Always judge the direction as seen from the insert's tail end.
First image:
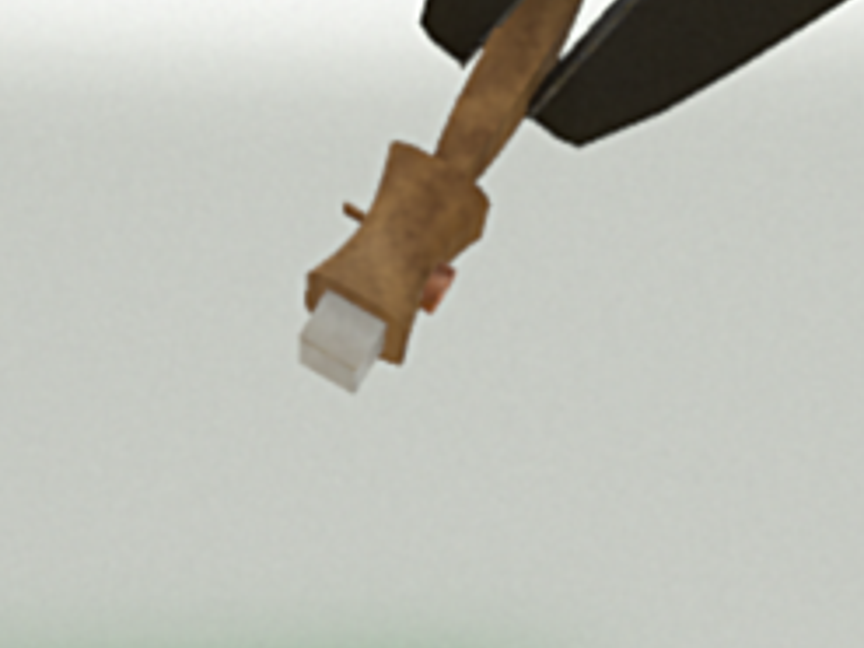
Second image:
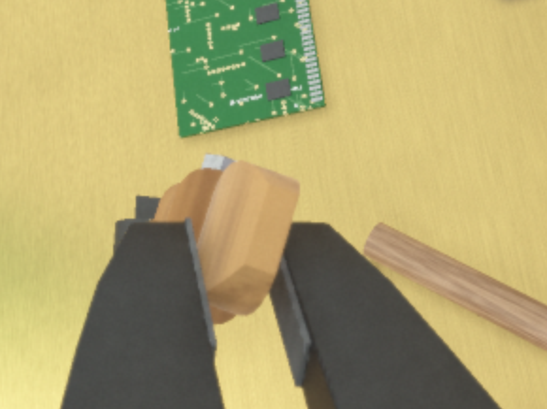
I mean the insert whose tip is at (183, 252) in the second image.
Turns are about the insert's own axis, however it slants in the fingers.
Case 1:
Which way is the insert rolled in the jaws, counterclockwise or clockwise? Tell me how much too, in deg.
Clockwise, 20°
